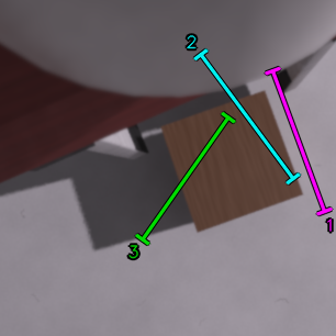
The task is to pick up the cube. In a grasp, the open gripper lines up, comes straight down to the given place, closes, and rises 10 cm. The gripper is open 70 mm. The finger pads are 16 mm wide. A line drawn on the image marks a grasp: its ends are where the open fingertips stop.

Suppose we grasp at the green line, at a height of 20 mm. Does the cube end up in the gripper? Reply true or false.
false
